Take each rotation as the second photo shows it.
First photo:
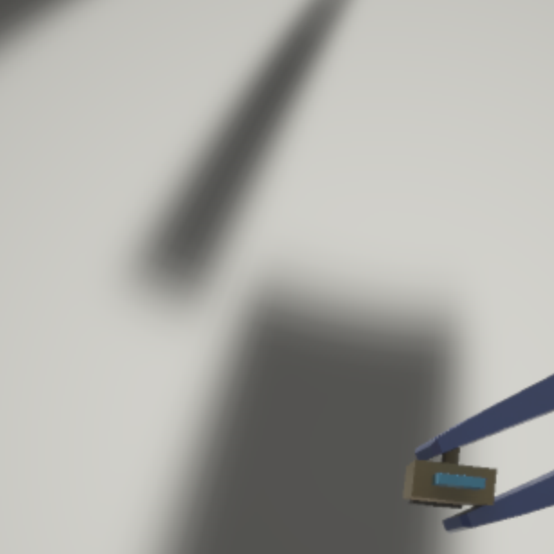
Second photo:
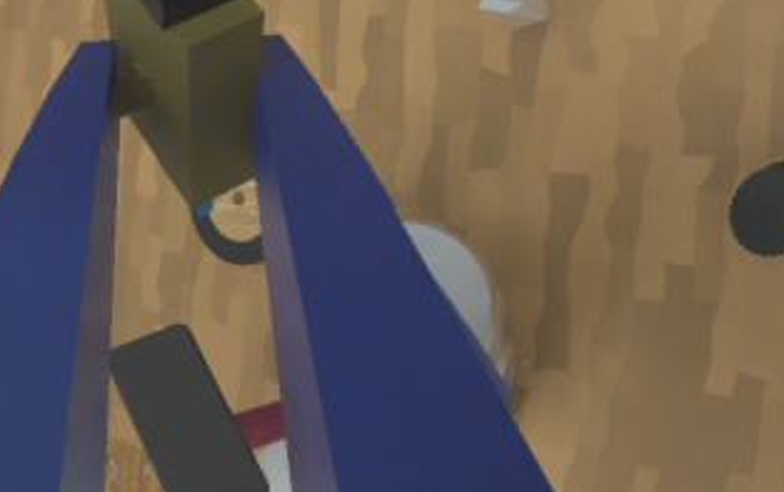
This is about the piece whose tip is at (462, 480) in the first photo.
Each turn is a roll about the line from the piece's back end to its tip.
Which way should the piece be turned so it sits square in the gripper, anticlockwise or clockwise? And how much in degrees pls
clockwise, 28°
